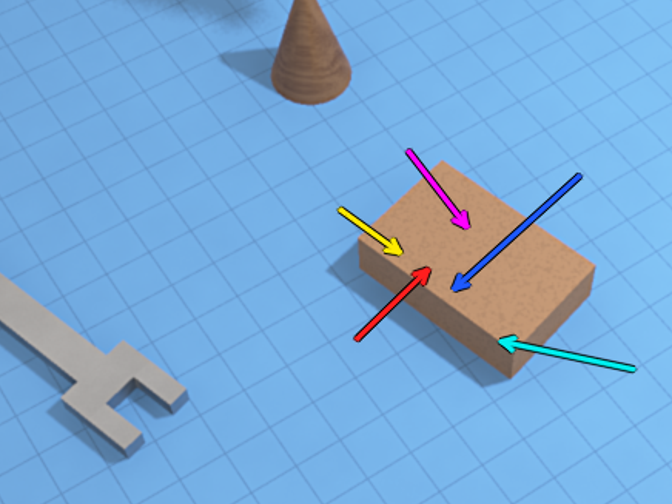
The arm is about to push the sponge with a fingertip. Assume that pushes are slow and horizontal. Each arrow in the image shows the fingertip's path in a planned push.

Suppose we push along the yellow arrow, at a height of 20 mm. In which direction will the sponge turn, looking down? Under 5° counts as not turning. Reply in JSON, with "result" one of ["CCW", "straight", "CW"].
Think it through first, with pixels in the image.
The push goes from (340, 209) to (399, 252).
In the image, it goes mostly right.
The center of mass is at (475, 266). Projected to the push's height, it's at (476, 258).
The push's line passes below the center of mass.
Pushing right, below the center of mass, turns it counterclockwise.
Answer: {"result": "CCW"}
